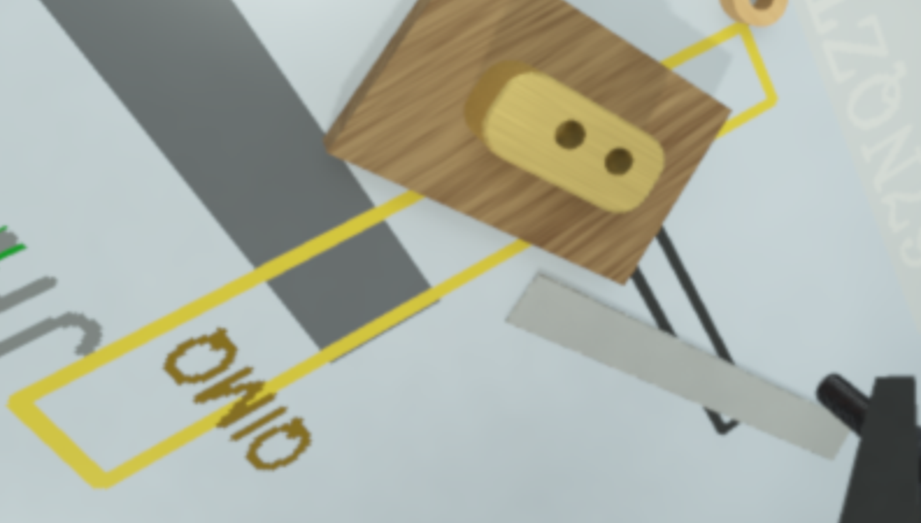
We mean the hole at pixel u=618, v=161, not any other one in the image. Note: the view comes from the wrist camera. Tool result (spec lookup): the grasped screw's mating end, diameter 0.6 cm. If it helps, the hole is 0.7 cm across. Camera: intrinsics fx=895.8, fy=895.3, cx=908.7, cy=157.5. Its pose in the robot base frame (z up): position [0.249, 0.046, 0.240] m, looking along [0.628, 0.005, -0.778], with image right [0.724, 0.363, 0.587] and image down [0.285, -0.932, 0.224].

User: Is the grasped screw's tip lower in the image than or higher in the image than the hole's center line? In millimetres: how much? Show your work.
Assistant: Tip at x=829, y=388, hole at x=618, y=161
Gap along the axis ≈ 86.9 mm
Pushed straight in, it lands at x=647, y=238
Its miss has a component of 81.6 px down in the image
Scale that way ≈ 3.93 px/mm
Offset = 81.6 / 3.93 = 20.8 mm
So: Lower, 20.8 mm
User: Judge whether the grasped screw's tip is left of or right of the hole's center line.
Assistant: Right
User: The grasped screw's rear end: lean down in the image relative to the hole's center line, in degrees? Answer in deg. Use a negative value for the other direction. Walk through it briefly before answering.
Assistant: Tip at x=829, y=388
20 mm back along its center line: x=898, y=445
If it were straight, that would be at x=896, y=443
The difference has a component of 2.6 px down in the image
At about 5.66 px/mm, that's 2.6 / 5.66 = 0.5 mm
Its rear end leans asin(0.5 / 20) = 1° that way, so its tip points up in the image
So: 1
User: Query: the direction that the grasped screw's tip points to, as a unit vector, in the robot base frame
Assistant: [-0.02, 0.02, -1.00]
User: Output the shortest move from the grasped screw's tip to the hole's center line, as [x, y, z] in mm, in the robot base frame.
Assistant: [-13.9, 16.2, 0.0]
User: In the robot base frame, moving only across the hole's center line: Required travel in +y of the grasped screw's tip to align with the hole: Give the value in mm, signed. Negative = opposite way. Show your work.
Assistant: Move right ≈ -5.2 mm, along [0.89, 0.45, 0.00]
Move down in the image ≈ -20.7 mm, along [0.45, -0.89, 0.00]
y: -5.2 × 0.45 + -20.7 × -0.89 = 16.1 mm
So: 16.1
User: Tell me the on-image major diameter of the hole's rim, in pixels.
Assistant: 30 px
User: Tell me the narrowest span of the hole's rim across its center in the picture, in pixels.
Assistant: 27 px
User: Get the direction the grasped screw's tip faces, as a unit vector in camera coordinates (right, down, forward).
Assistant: [-0.60, -0.24, 0.76]
